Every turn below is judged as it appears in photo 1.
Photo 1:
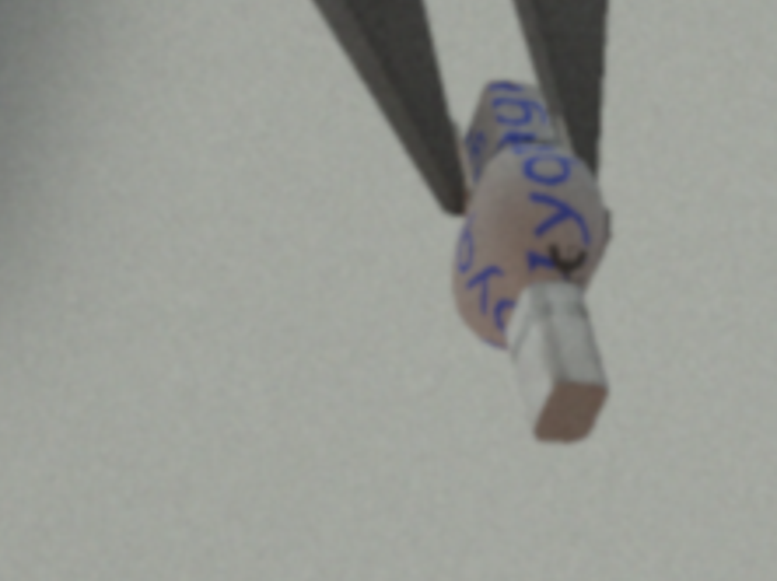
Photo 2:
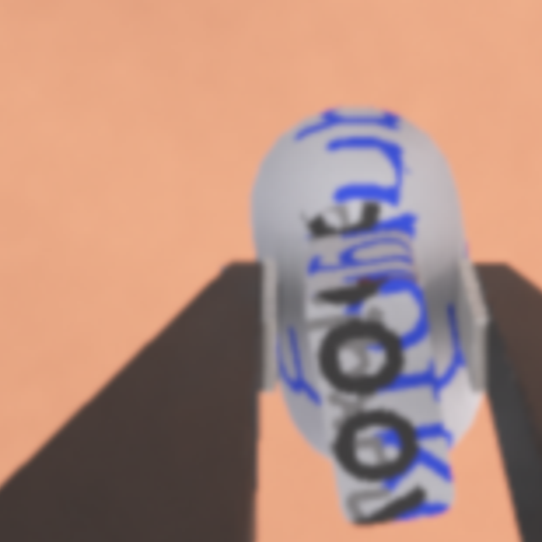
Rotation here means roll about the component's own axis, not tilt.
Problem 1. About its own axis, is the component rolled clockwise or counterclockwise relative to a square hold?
Clockwise
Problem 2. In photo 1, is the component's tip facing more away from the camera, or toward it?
Toward
